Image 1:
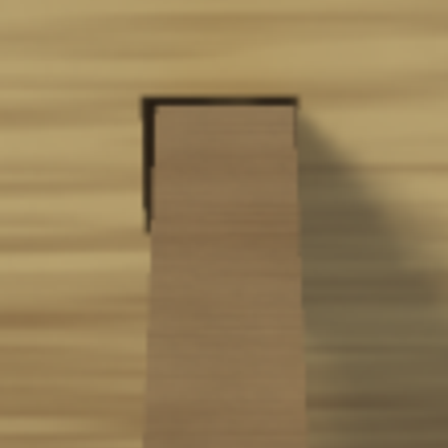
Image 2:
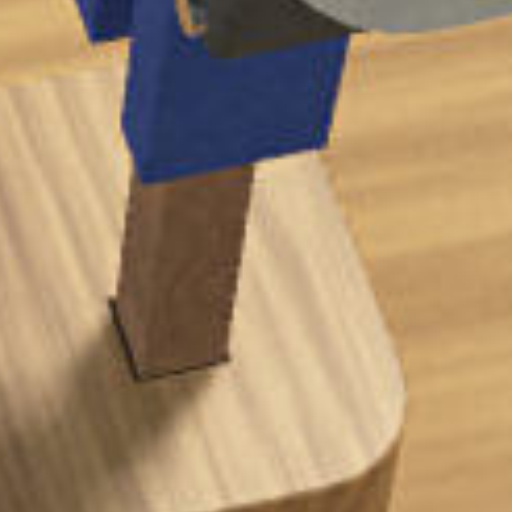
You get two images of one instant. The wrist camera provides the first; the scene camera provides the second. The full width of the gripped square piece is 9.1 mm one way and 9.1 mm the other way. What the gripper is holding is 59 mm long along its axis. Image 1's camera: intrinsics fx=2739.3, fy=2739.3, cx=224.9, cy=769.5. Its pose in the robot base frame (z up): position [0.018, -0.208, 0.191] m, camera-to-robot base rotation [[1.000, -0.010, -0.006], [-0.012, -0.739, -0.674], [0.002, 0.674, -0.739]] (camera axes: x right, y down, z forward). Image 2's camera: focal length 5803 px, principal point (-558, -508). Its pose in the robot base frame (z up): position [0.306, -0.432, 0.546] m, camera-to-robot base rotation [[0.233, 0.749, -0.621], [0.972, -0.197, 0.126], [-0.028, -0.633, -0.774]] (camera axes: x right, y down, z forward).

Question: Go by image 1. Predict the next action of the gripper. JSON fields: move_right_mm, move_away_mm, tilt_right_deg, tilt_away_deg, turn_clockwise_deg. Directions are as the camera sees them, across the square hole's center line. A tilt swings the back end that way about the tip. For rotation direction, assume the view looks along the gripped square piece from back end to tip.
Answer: {"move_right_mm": -0.4, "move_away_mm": 0.0, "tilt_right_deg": 0, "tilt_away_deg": 0, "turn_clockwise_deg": 0}
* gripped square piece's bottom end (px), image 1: (225, 166)
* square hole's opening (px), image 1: (219, 166)
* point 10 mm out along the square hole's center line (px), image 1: (219, 245)
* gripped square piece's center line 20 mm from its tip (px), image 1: (225, 333)
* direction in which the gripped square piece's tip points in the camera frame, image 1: [0.00, -0.67, 0.74]
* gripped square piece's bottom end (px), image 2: (170, 332)
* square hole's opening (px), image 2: (168, 330)
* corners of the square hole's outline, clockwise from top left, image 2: (105, 298), (201, 277), (232, 362), (135, 382)
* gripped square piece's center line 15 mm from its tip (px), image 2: (180, 254)
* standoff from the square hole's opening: 0 mm
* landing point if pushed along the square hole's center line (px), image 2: (170, 333)
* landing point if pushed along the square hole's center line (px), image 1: (225, 165)
